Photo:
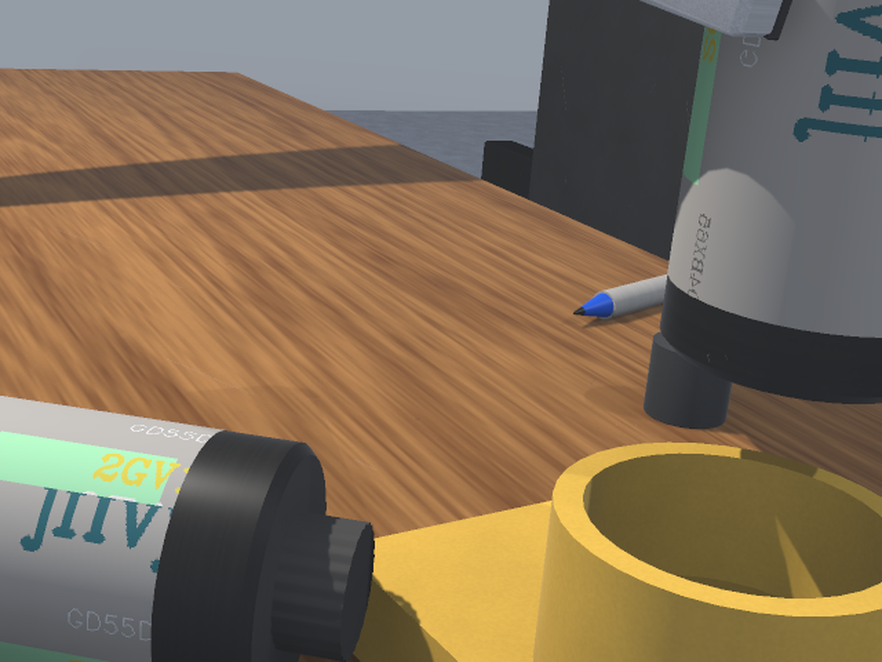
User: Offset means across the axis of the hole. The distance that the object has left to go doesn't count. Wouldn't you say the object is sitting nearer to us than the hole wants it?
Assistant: No
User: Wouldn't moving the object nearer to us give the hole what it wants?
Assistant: Yes
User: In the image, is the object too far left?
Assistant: No
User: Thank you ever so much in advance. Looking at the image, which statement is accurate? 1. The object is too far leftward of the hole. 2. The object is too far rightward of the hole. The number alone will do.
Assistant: 2
